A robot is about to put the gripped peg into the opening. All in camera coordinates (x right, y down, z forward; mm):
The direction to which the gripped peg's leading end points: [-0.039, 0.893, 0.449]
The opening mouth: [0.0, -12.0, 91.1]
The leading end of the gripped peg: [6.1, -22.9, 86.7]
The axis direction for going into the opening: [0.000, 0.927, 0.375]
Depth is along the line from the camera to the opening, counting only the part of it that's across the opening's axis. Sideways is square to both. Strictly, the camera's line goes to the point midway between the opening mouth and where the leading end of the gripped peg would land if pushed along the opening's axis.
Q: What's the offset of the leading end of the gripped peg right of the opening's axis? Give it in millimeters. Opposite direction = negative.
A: 6
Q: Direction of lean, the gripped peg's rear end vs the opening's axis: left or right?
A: Right
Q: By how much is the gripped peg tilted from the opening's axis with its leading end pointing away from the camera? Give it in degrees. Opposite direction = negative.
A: 5
